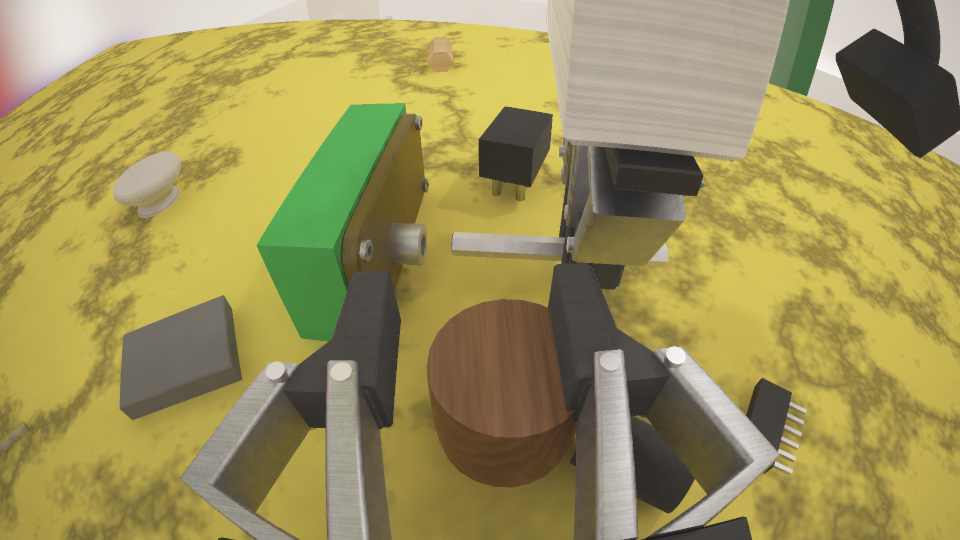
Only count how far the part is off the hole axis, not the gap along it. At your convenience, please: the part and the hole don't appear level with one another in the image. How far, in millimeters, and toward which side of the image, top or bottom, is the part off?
Toward the top, 0.9 mm
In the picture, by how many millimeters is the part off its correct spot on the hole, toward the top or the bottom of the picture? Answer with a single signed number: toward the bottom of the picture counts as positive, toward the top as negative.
-0.9 mm
